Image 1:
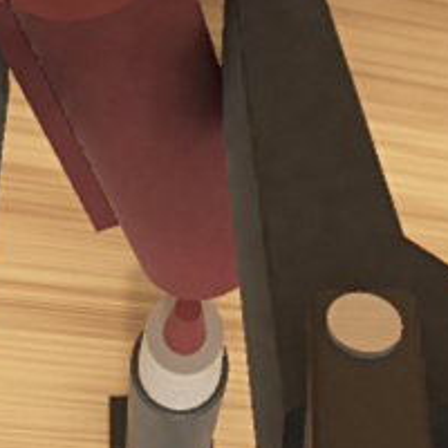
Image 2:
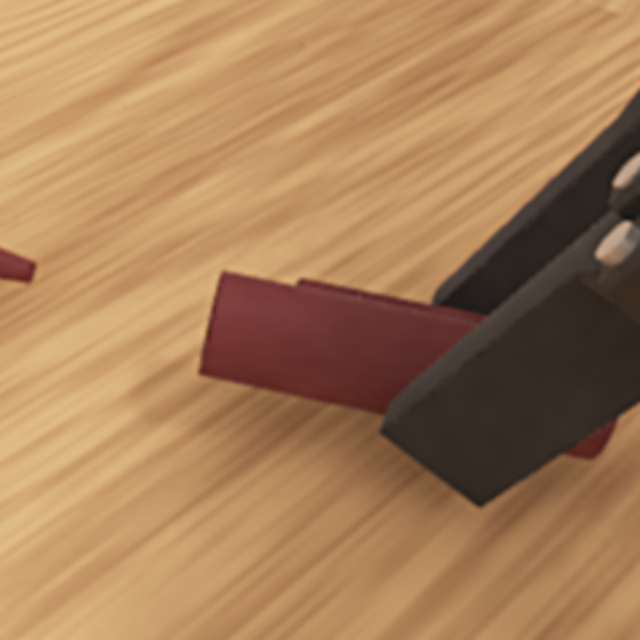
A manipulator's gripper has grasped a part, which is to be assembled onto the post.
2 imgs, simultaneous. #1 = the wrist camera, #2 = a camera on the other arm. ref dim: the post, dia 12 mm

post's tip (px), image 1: [188, 308]
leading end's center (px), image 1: [201, 232]
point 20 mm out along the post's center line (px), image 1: [196, 257]
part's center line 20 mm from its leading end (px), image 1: [167, 147]
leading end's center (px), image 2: [209, 322]
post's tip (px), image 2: [31, 272]
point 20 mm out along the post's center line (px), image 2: [153, 306]
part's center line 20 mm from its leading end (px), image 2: [346, 351]
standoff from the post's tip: 29 mm
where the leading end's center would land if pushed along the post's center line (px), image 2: [30, 272]
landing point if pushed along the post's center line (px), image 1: [189, 308]
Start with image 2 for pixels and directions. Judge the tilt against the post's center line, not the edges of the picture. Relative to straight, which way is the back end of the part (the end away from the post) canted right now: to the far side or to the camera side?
Far side
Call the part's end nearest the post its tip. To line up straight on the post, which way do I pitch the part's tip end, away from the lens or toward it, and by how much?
Away from the lens, 14°
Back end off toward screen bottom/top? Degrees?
Toward screen top, 3°
